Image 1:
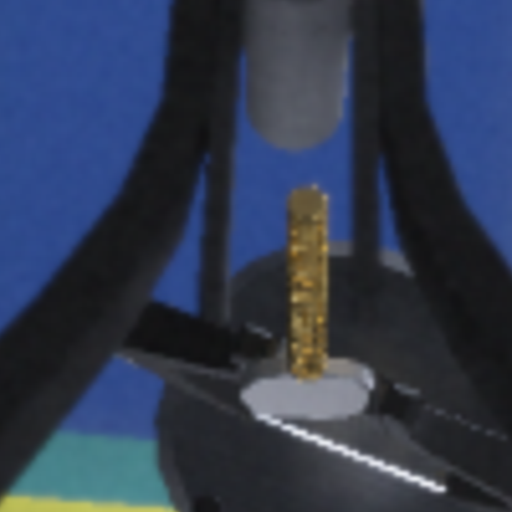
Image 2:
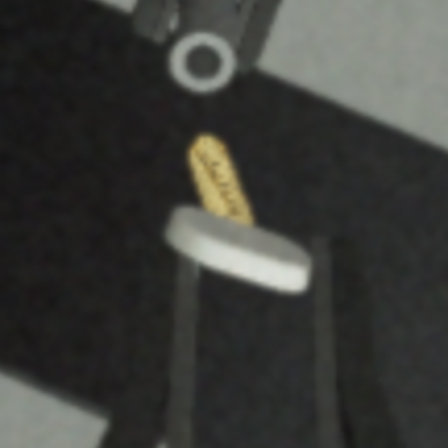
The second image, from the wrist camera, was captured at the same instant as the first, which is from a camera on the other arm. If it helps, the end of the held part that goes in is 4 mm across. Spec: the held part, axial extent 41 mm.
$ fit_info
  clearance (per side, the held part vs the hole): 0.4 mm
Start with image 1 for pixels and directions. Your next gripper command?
Swing the held part's rear end 15° away from the viewer, pivoting on its tip. Shift the held part 0.001 m to the left. Then guide it straight in.
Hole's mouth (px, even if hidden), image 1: (294, 105)
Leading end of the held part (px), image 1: (306, 201)
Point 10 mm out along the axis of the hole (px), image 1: (293, 149)
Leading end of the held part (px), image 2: (207, 152)
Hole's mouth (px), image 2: (202, 62)
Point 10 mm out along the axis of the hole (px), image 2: (199, 95)
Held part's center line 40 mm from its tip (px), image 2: (244, 260)
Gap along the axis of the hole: 0.024 m
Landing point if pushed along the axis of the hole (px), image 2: (212, 66)
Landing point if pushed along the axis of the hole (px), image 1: (311, 104)
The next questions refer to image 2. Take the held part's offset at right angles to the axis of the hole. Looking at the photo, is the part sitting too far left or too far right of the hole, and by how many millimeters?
Too far right, 1 mm
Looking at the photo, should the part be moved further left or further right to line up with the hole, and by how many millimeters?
Further left, 1 mm
